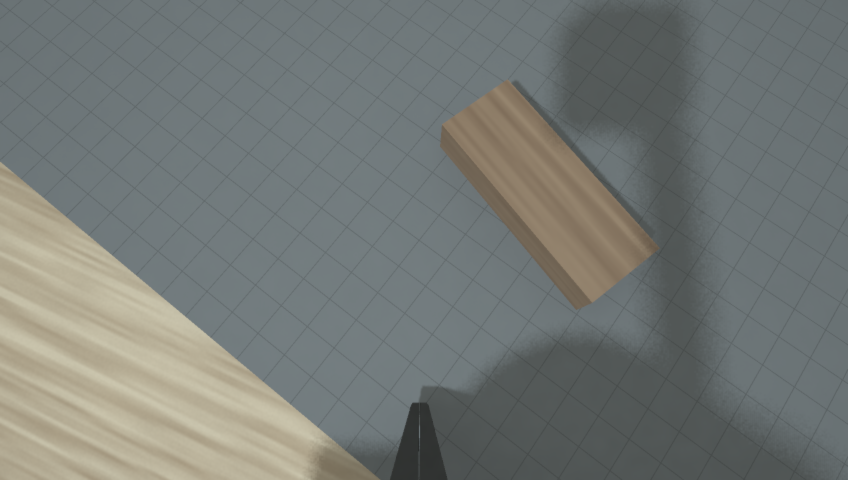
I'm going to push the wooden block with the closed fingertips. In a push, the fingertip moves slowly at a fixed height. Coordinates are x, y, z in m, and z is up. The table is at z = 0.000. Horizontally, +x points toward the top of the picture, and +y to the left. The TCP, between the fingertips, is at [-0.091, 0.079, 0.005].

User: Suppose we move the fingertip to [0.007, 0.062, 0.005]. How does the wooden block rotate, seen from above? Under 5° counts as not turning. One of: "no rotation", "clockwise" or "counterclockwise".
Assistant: clockwise
